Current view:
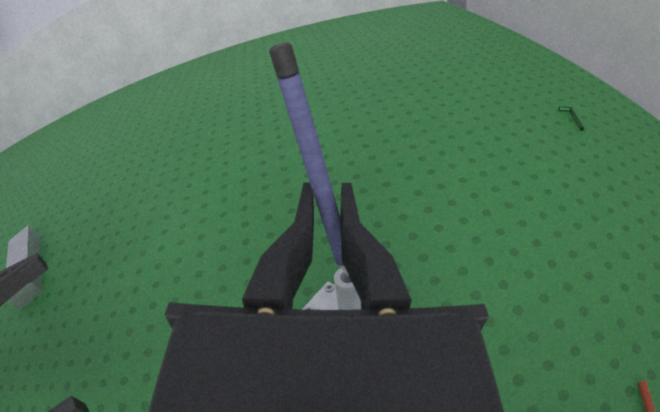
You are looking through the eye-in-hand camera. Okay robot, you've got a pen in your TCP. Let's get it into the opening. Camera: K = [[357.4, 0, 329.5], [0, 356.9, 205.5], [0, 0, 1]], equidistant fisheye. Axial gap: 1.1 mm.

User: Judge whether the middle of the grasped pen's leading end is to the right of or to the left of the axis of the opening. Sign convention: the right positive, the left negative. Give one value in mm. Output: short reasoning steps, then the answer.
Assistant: Leading end at x=347, y=275, opening at x=348, y=276
Gap along the axis ≈ 1.1 mm
Pushed straight in, it lands at x=348, y=276
Its miss has a component of 0.2 px to the left
Scale that way ≈ 1.88 px/mm
Offset = 0.2 / 1.88 = 0.1 mm
=> -0.1
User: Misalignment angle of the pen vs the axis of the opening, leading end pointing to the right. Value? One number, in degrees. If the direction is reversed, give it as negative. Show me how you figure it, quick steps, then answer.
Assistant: Leading end at x=347, y=275
50 mm back along its center line: x=325, y=201
If it were straight, that would be at x=340, y=199
The difference has a component of 14.4 px to the left
At about 2.27 px/mm, that's 14.4 / 2.27 = 6.3 mm
Its tail end leans asin(6.3 / 50) = 7° that way, so its leading end points to the right
=> +7
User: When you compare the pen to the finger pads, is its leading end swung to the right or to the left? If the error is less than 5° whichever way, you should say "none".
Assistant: Right
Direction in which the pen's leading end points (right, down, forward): [0.23, 0.78, 0.59]
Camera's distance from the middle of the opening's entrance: 19.2 cm
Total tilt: 7°
